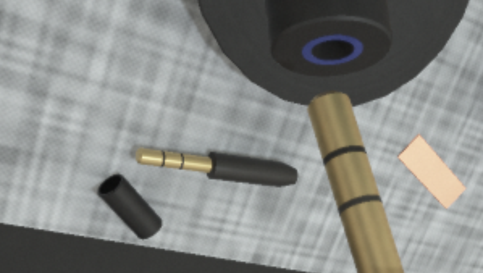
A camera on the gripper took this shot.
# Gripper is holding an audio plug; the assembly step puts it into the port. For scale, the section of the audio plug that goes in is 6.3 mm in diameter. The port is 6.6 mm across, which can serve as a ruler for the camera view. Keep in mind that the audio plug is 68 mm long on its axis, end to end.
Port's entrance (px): (332, 50)
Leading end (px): (326, 98)
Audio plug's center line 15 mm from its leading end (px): (356, 194)
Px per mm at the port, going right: 6.7
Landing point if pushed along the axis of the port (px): (319, 42)
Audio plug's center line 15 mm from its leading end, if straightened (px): (339, 199)

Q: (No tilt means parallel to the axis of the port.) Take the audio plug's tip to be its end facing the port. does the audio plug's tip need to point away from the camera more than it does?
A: no

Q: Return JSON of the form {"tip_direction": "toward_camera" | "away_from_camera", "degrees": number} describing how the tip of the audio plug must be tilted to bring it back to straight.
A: {"tip_direction": "toward_camera", "degrees": 3}

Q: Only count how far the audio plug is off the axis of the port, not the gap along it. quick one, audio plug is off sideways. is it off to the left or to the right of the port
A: to the left

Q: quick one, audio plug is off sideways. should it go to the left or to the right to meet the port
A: to the right

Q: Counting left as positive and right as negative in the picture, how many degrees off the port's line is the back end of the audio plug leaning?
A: -10°

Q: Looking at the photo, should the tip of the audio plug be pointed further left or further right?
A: It should be pointed further right.

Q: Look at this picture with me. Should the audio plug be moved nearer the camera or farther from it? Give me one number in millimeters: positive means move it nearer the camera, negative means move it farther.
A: -3 mm

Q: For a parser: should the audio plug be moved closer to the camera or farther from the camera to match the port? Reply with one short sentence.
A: It should be moved farther from the camera.
